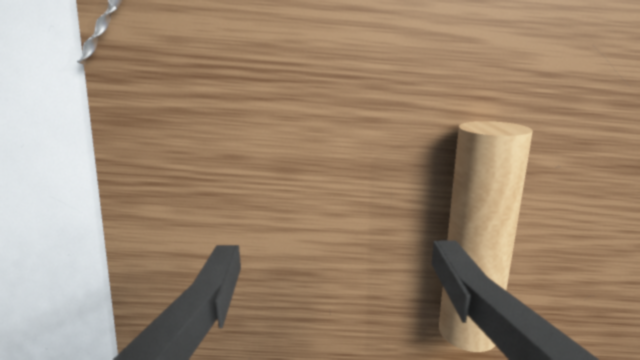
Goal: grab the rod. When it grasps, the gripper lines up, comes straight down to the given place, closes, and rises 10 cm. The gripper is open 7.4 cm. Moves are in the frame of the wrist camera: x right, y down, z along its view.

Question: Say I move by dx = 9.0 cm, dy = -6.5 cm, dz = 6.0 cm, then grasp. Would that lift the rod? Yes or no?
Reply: No

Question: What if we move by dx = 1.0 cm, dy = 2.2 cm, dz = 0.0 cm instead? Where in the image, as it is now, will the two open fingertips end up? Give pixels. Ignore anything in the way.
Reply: (265, 312) and (457, 308)

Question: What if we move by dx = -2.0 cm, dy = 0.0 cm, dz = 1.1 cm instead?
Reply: (197, 250) and (377, 246)
